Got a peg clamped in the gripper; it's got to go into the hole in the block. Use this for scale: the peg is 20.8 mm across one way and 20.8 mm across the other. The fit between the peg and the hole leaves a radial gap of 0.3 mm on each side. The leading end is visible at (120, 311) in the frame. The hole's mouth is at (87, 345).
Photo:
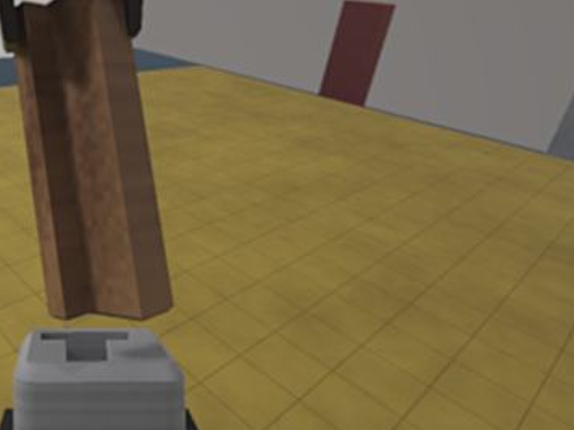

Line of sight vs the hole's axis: 74°
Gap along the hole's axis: 9.5 mm
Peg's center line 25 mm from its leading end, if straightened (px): (118, 188)
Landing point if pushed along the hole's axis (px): (120, 360)
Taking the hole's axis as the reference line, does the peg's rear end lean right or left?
Left
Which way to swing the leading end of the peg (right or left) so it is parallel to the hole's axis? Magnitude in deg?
8° left
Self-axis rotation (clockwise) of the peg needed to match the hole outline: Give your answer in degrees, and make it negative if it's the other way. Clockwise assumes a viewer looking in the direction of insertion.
+37
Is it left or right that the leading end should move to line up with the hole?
Left
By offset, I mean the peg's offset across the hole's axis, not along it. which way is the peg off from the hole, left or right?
right
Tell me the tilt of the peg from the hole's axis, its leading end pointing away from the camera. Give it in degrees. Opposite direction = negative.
+1
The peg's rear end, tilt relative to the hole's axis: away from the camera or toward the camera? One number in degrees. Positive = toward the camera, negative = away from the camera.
+1
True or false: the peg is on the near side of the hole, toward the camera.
True
